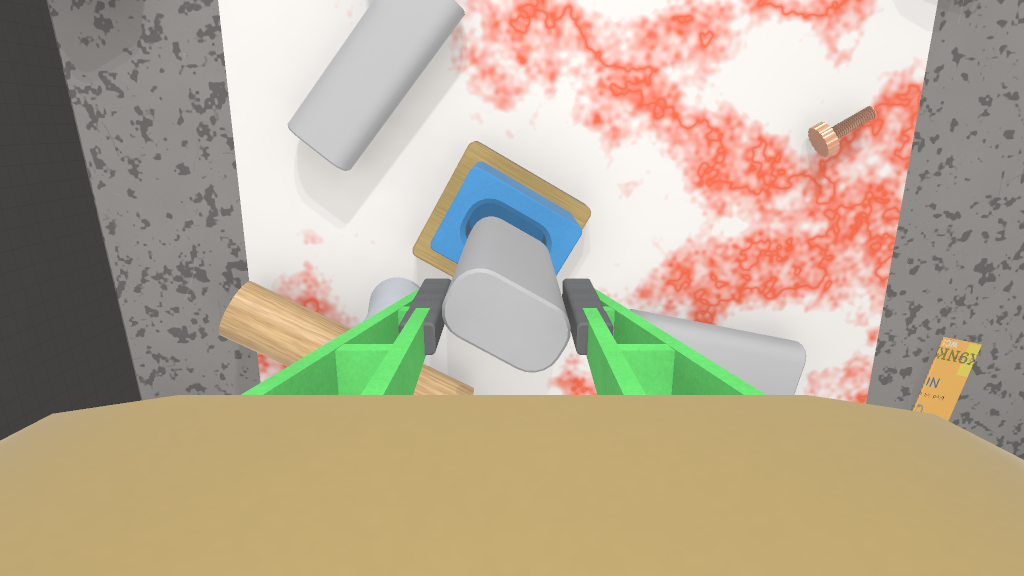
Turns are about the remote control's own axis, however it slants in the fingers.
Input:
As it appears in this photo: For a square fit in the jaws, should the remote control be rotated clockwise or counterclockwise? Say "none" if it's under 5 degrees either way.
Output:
counterclockwise
